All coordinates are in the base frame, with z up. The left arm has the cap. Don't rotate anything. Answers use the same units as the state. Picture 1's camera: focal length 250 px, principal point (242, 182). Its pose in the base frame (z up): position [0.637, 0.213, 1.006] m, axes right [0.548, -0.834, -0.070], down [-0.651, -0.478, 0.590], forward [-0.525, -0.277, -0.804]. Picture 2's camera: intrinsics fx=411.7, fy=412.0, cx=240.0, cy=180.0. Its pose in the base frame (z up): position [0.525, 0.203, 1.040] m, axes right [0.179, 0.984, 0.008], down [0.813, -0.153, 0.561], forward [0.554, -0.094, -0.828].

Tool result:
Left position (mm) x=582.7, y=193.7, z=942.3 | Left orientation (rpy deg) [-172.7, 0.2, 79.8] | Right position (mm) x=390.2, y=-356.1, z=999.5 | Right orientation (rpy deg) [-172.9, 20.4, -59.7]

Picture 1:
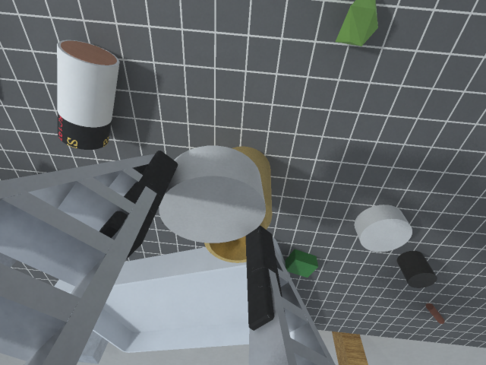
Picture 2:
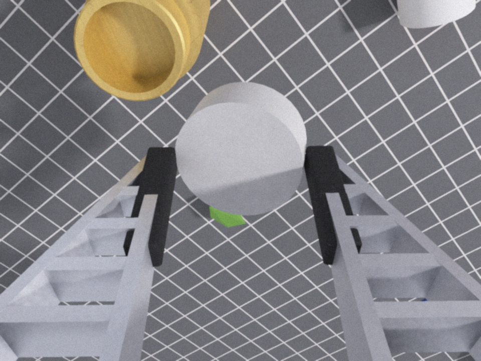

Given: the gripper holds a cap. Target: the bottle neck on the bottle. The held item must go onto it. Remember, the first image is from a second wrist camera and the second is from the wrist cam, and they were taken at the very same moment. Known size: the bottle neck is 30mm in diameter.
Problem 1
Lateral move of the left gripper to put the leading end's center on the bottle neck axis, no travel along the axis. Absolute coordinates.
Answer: x=552.9, y=166.6, z=942.3

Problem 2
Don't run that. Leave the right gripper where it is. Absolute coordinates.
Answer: x=390.2, y=-356.1, z=999.5
